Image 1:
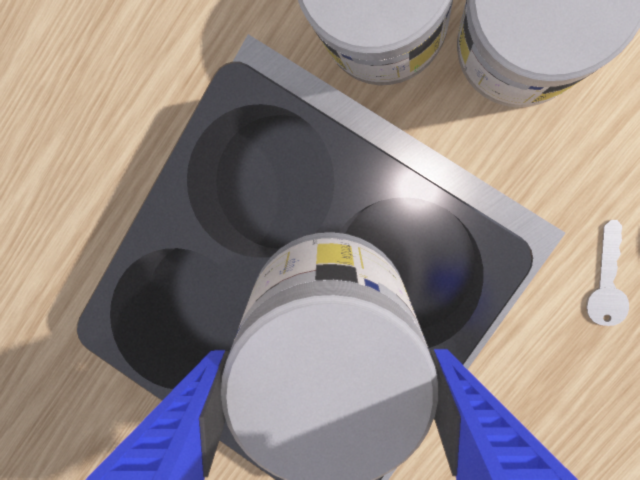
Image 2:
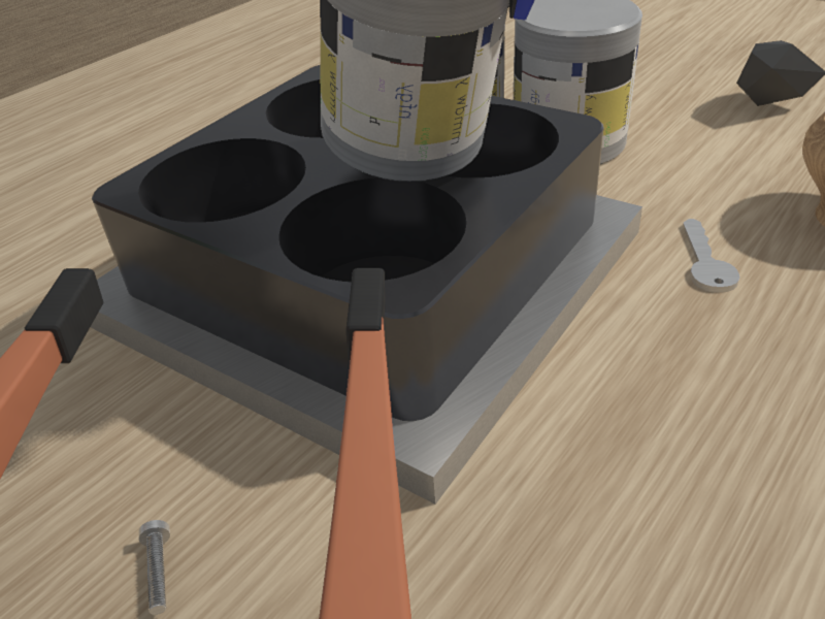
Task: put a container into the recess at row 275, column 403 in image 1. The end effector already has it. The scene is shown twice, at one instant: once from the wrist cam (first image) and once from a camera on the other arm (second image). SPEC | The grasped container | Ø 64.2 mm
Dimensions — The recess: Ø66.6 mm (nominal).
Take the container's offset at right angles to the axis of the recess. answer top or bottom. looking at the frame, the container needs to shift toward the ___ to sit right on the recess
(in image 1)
top
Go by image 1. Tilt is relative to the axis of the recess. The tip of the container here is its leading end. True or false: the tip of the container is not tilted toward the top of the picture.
False
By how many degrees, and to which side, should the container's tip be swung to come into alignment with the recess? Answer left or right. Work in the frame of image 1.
9 degrees, right
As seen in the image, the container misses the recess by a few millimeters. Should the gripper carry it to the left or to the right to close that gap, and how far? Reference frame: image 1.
To the right, 30 mm
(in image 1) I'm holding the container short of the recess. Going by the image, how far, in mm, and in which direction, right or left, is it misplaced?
30 mm, left
